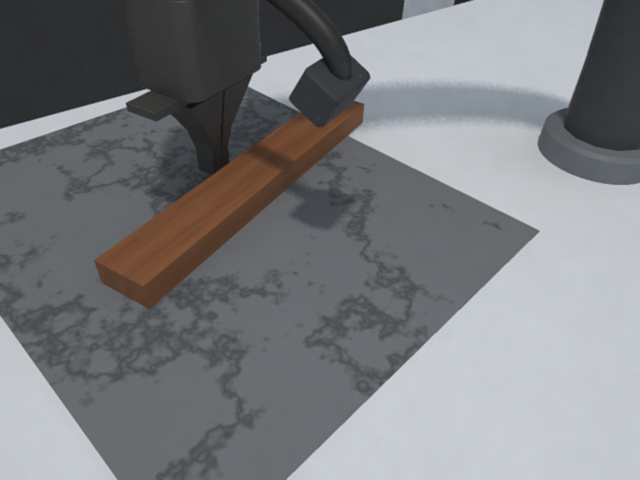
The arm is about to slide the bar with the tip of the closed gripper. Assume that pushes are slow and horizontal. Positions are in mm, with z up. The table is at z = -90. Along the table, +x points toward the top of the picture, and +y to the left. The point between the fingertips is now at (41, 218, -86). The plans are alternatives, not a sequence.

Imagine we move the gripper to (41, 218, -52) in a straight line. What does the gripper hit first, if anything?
Nothing

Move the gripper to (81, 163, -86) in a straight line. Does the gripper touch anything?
Yes

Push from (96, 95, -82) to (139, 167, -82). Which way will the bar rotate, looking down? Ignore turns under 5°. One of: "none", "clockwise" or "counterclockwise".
counterclockwise
